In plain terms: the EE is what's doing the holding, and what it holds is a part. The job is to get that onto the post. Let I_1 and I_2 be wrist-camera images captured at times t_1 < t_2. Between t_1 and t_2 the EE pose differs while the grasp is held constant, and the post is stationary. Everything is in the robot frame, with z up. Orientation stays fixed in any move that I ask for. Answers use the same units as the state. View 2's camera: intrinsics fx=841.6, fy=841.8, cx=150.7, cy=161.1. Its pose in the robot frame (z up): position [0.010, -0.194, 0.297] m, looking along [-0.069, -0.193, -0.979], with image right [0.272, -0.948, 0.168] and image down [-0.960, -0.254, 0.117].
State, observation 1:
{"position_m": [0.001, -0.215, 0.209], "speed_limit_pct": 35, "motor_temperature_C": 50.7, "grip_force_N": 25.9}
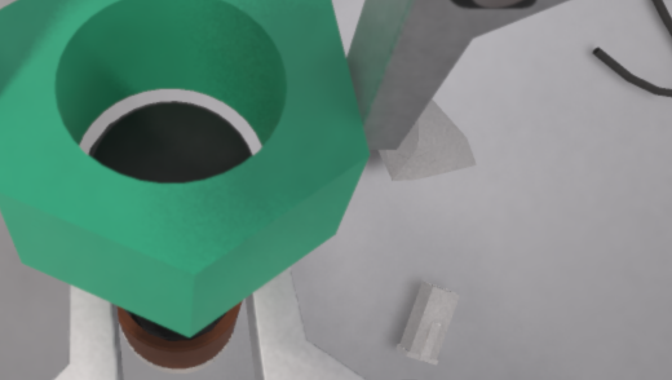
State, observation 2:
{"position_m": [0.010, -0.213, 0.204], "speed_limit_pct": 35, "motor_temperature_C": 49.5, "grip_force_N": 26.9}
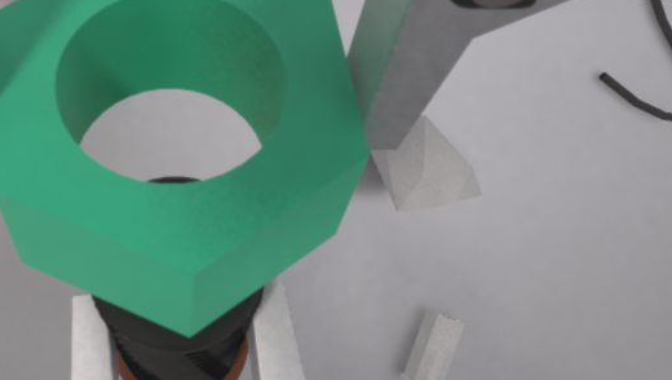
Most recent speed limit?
35%
